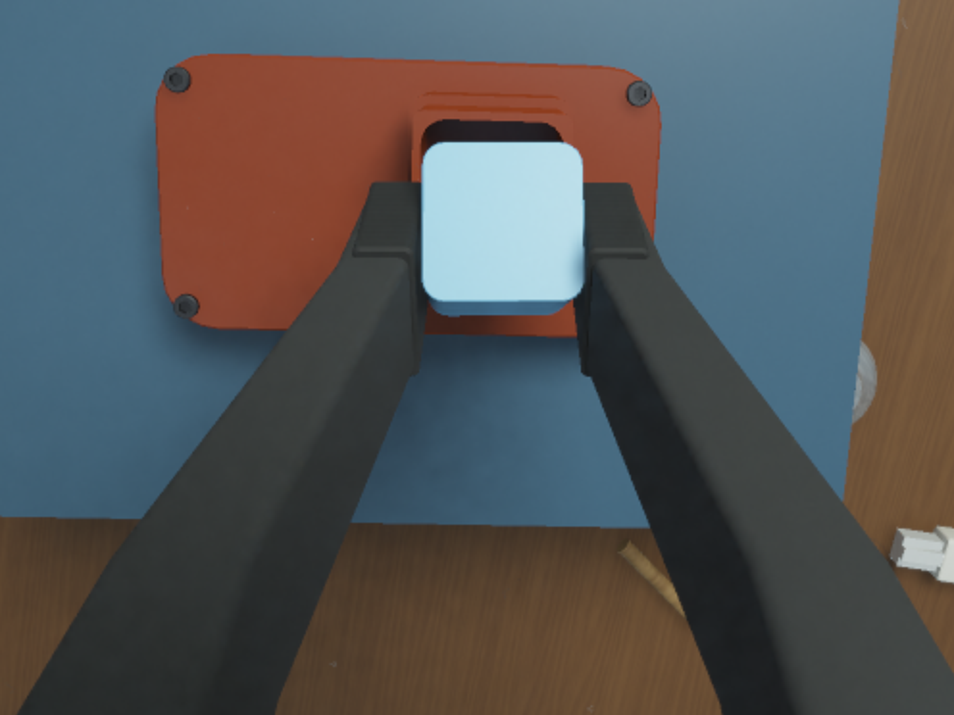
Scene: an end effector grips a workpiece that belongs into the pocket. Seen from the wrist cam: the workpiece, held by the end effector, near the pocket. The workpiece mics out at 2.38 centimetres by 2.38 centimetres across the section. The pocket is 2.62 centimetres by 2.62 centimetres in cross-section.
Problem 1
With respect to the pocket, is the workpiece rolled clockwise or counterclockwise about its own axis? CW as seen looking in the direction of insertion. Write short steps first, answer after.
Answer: Across its leading end, its midline runs from [429, 247] to [564, 247]
Matched to the pocket, that would run from [429, 246] to [564, 249]
So it's rolled about 2° counterclockwise
Answer: Counterclockwise
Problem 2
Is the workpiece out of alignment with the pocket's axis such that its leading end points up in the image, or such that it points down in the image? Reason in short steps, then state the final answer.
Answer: Leading end at [497, 247]
20 mm back along its center line: [501, 228]
If it were straight, that would be at [498, 274]
The difference has a component of 44.4 px up in the image
At about 6.32 px/mm, that's 44.4 / 6.32 = 7.0 mm
Its back end leans asin(7.0 / 20) = 20° that way, so its leading end points down in the image
Answer: Down
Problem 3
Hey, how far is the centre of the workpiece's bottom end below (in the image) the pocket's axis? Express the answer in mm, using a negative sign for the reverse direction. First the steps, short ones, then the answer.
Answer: Leading end at [497, 247], pocket at [491, 191]
Gap along the axis ≈ 10.5 mm
Pushed straight in, it lands at [496, 236]
Its miss has a component of 44.2 px down in the image
Scale that way ≈ 5.29 px/mm
Offset = 44.2 / 5.29 = 8.4 mm
Answer: 8.4
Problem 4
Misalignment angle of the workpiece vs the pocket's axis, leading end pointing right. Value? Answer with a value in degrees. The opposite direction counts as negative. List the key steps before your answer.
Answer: Leading end at [497, 247]
20 mm back along its center line: [501, 228]
If it were straight, that would be at [498, 274]
The difference has a component of 2.8 px right
At about 6.47 px/mm, that's 2.8 / 6.47 = 0.4 mm
Its back end leans asin(0.4 / 20) = 1° that way, so its leading end points left
Answer: -1
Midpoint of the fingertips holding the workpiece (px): [500, 242]
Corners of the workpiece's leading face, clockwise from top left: [429, 181], [563, 181], [566, 315], [428, 315]
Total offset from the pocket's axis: 8.4 mm
